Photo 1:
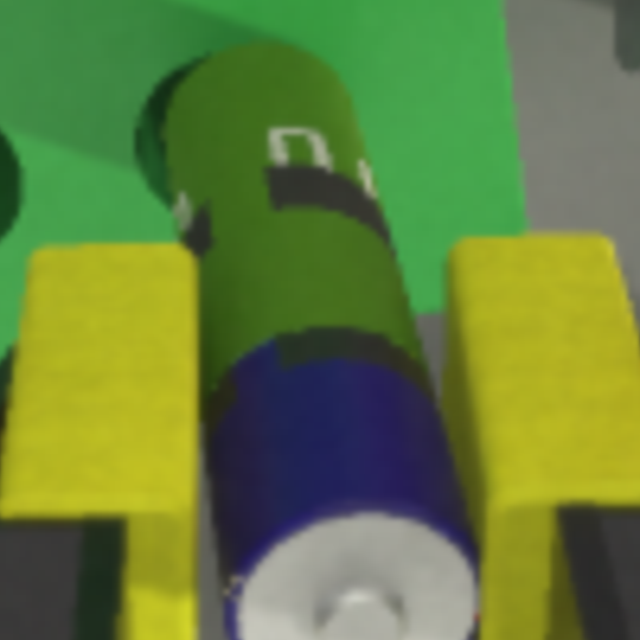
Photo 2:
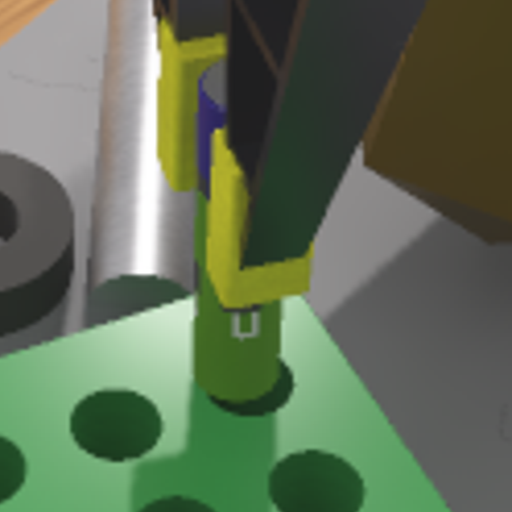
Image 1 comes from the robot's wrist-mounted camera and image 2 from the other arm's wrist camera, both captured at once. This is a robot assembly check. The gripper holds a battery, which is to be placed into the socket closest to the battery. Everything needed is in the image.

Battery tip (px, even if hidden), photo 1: (259, 126)
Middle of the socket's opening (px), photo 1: (236, 142)
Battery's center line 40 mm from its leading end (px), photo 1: (346, 554)
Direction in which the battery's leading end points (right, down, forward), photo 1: [-0.02, -0.29, 0.96]
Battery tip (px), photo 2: (235, 372)
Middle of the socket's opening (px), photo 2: (248, 380)
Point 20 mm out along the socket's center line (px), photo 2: (258, 266)
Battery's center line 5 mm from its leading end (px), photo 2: (236, 342)
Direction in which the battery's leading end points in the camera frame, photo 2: [0.06, 0.76, 0.65]
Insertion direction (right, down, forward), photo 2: [0.04, 0.71, 0.70]
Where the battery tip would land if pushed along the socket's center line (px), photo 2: (234, 375)
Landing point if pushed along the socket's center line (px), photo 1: (259, 122)

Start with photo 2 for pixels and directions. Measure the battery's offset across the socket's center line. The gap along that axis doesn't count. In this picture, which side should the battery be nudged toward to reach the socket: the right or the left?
It should be nudged toward the right.

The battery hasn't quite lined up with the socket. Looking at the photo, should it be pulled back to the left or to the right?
It should be pulled back to the right.

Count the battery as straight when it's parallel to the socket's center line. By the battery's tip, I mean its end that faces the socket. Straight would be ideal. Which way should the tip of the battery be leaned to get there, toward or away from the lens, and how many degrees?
Away from the lens, 4°

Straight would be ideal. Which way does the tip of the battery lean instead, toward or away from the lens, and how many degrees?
Toward the lens, 4°

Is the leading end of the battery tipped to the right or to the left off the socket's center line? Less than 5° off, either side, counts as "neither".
neither

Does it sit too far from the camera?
Yes.
